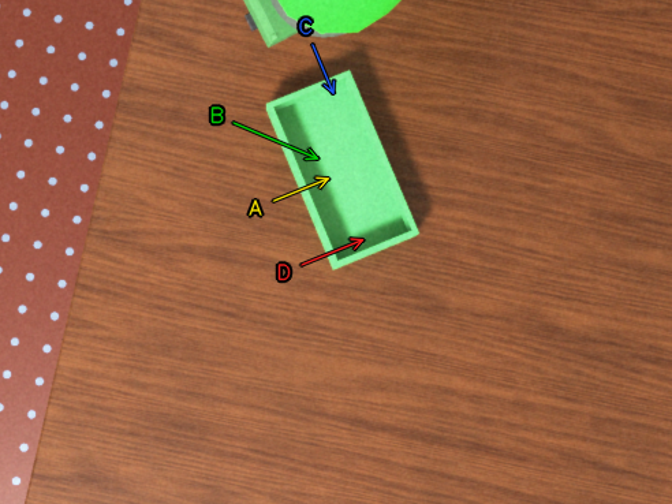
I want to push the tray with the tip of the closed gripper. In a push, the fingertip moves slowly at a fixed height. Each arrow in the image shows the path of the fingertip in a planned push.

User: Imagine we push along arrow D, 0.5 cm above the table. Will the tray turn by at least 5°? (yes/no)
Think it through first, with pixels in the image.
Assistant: The push goes from [301, 265] to [362, 239].
In the image, it goes mostly right.
The center of mass is at [341, 171].
The push's line passes below the center of mass.
Pushing right, below the center of mass, turns it counterclockwise.
Answer: yes
